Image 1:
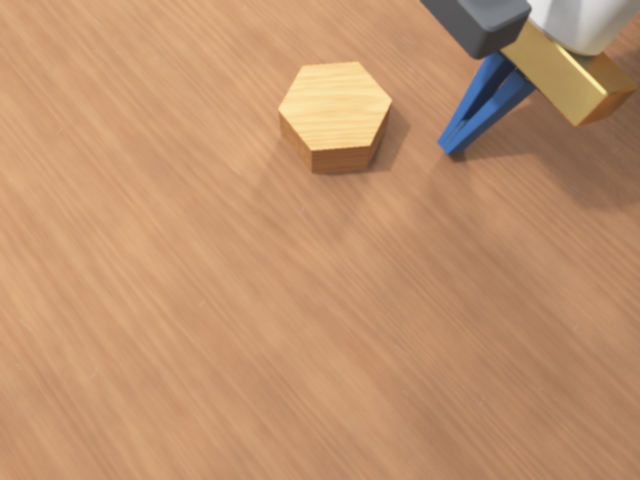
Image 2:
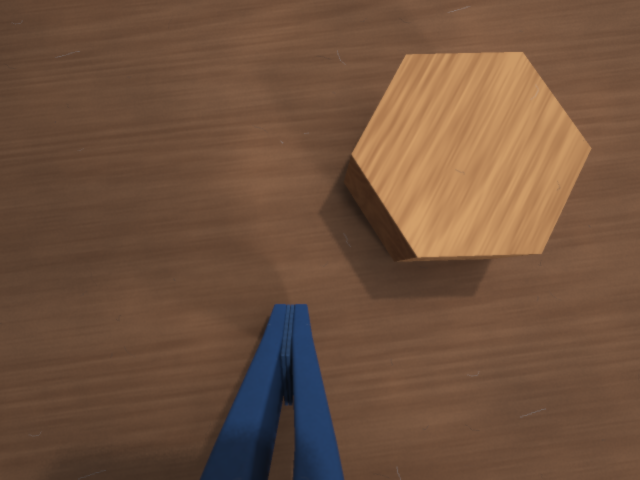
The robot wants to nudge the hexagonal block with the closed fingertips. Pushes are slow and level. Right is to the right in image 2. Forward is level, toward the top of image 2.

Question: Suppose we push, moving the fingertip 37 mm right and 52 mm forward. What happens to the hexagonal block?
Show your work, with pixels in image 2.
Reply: The push goes from (291, 327) to (384, 196).
In image 2, it goes mostly up.
The center of mass is at (451, 167). Projected to the push's height, it's at (441, 175).
The push's line passes left of the center of mass.
Pushing up, left of the center of mass, turns it clockwise.
Answer: It slides, and turns clockwise by about 15° (seen from above).

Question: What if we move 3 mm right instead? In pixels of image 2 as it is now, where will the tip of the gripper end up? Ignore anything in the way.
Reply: (299, 328)
